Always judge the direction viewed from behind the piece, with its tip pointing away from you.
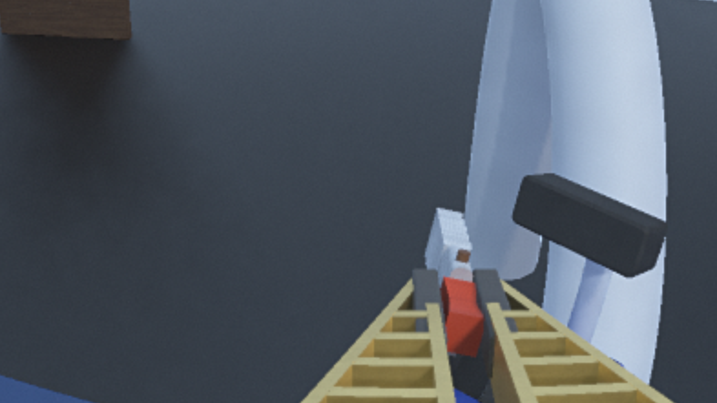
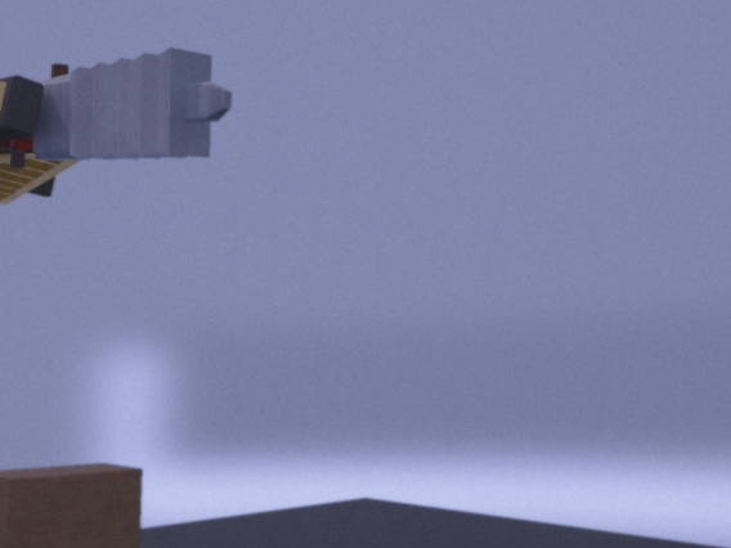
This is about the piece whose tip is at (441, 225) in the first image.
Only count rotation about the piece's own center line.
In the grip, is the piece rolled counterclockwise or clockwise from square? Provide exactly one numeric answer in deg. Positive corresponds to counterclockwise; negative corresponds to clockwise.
-12

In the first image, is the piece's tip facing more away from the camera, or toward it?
Away

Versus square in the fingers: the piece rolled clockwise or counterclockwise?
Clockwise
